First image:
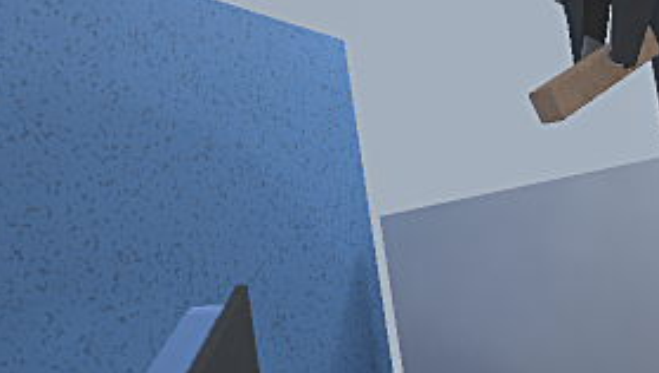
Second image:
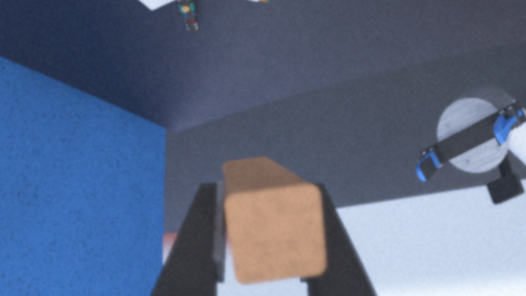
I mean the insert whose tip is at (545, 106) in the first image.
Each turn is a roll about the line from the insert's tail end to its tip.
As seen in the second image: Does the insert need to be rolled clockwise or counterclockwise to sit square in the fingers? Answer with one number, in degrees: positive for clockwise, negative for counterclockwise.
6.7
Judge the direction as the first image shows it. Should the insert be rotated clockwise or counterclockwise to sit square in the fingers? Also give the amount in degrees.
Counterclockwise, 6.7 deg
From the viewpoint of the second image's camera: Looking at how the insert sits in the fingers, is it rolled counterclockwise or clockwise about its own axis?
Counterclockwise
